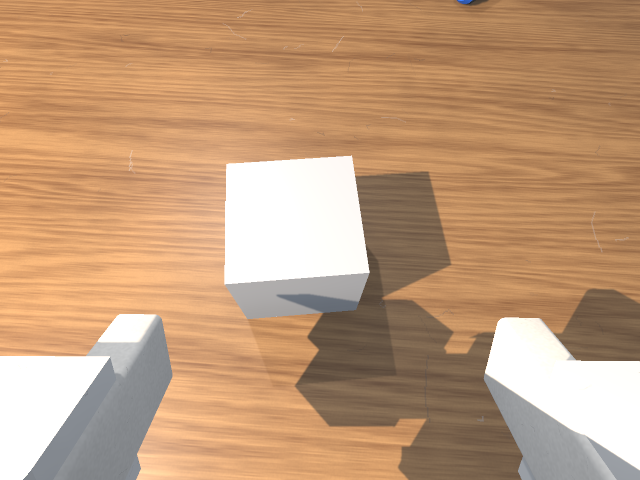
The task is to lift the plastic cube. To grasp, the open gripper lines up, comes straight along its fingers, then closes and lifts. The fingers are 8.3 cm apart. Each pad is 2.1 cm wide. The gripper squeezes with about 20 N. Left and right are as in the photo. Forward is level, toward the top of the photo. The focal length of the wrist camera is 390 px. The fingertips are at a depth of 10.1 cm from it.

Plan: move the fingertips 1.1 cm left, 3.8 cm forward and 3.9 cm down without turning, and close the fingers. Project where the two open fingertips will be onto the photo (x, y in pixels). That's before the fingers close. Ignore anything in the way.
[189, 265] and [403, 268]

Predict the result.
It's held firmly, and lifts cleanly.

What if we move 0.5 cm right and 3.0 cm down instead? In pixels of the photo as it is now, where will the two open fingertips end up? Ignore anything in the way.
[213, 363] and [466, 365]
